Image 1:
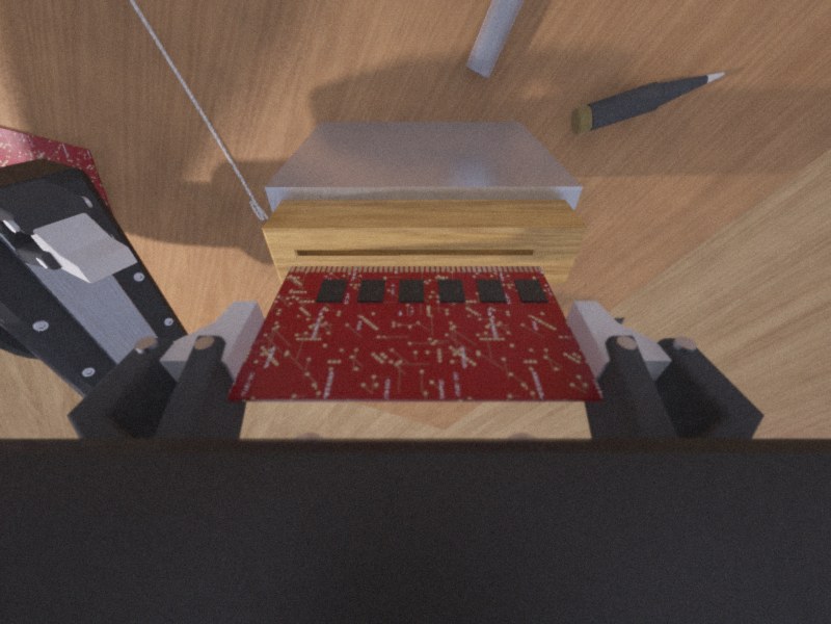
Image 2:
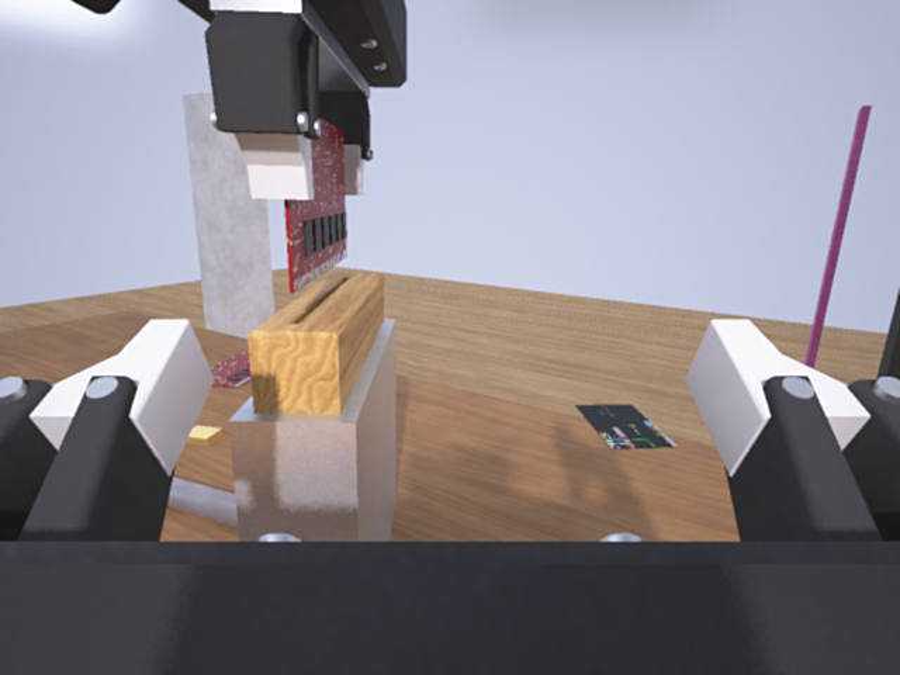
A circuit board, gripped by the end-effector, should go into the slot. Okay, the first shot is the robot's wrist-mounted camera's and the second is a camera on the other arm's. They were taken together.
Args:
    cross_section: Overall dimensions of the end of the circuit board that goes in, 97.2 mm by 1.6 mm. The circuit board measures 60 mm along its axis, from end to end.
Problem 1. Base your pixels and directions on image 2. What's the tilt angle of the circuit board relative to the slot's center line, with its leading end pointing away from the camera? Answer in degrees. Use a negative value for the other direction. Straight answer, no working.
0

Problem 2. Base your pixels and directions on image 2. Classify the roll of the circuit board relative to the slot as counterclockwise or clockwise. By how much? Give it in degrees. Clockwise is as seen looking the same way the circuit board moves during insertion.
0 degrees
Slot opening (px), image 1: (415, 253)
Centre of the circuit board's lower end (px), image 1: (415, 267)
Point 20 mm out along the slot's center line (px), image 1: (415, 282)
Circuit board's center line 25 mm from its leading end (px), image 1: (415, 310)
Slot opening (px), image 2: (325, 295)
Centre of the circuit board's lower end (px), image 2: (324, 271)
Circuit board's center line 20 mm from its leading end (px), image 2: (322, 222)
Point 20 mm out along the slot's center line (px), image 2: (323, 247)
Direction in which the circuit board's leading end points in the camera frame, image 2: [-0.02, 0.96, 0.27]
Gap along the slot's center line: 10 mm
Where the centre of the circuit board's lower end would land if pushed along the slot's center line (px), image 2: (325, 295)
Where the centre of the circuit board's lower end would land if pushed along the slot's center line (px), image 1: (415, 253)
